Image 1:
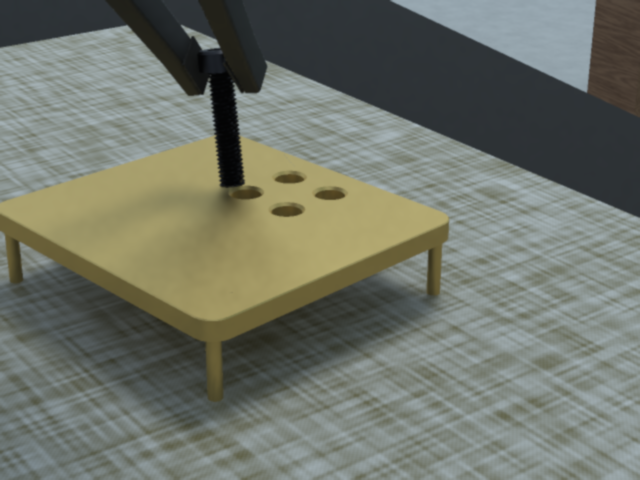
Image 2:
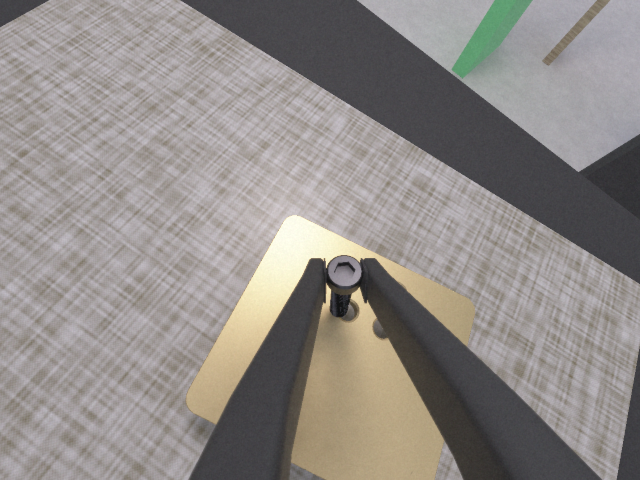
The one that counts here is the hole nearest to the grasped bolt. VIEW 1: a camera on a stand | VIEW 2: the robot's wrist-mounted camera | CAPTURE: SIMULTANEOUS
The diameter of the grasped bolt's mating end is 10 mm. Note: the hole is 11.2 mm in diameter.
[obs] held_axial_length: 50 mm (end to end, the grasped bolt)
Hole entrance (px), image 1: (246, 192)
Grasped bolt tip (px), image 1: (232, 185)
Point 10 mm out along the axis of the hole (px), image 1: (245, 167)
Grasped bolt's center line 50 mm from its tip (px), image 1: (218, 50)
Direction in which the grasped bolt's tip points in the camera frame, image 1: [0.09, 0.97, 0.24]
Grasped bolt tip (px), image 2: (338, 309)
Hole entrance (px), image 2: (347, 310)
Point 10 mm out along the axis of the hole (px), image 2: (352, 307)
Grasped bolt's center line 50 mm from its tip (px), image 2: (344, 271)
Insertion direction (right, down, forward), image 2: [-0.16, 0.36, 0.92]
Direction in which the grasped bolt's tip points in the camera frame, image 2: [0.00, 0.50, 0.87]
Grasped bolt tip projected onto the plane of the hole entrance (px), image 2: (337, 309)
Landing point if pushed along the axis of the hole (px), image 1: (232, 190)
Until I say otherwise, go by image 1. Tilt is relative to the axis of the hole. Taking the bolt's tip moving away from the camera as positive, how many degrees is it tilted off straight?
-11°
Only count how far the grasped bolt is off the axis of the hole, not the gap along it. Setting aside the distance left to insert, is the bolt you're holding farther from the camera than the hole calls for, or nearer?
Farther
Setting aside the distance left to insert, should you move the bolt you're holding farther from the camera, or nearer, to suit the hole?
Nearer
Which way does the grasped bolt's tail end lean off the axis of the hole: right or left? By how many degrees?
Left, 5°
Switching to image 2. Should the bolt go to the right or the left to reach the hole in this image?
The right
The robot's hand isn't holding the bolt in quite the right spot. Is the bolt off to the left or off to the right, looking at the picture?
It's off to the left.
